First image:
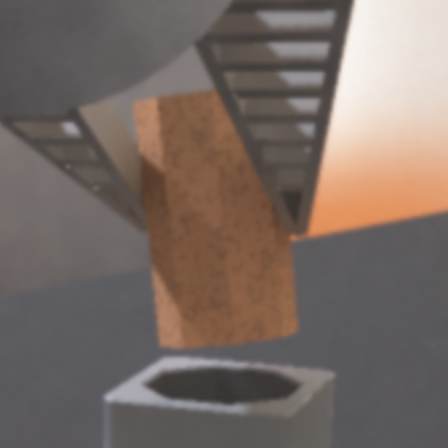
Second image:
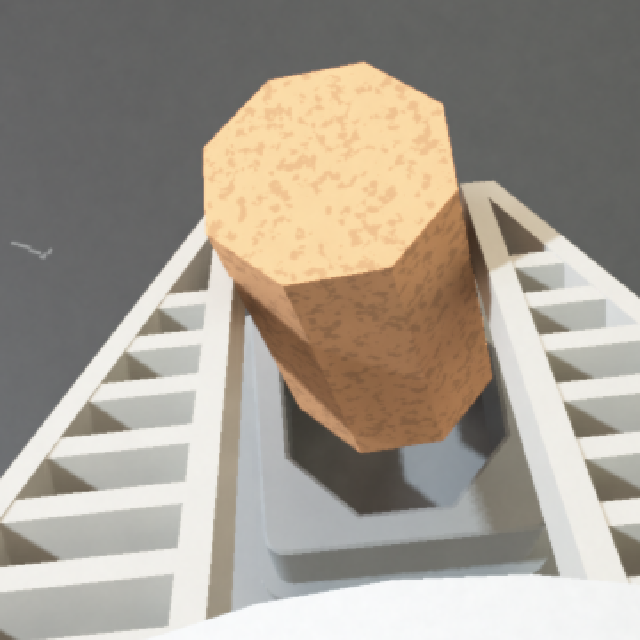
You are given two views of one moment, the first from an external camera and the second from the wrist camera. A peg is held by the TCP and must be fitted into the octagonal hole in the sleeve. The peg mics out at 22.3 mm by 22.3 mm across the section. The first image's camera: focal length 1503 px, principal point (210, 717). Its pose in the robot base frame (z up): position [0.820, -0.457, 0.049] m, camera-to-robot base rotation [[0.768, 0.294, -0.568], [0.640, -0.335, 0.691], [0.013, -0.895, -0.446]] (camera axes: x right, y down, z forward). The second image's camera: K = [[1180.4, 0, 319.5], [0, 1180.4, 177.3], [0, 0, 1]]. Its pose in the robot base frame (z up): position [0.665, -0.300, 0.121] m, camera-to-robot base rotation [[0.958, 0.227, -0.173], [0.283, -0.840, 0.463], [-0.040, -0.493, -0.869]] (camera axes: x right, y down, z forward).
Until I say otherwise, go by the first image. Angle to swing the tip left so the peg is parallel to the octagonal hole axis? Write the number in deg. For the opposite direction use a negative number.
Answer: 7

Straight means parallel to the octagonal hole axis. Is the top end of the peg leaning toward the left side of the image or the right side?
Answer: Left side

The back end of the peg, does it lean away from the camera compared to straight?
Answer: Yes

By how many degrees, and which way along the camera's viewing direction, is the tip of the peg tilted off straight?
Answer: 7° toward the camera

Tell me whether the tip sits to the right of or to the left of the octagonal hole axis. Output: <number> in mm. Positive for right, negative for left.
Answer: 1

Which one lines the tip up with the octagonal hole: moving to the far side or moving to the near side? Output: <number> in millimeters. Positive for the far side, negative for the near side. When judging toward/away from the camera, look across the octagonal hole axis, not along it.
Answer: -3

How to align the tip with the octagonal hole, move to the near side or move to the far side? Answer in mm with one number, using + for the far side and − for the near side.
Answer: -3
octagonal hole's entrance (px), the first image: (222, 383)
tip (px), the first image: (229, 338)
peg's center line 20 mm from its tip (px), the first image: (217, 218)
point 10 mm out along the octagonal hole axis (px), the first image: (223, 325)
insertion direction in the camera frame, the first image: [-0.01, 0.89, 0.45]
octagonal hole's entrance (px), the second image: (392, 401)
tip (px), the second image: (390, 355)
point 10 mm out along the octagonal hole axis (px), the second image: (393, 372)
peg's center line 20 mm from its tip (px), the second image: (362, 273)
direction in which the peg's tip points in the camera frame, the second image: [0.20, 0.55, 0.81]
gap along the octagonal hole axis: 7 mm
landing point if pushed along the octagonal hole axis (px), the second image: (390, 377)
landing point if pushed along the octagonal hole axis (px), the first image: (228, 379)
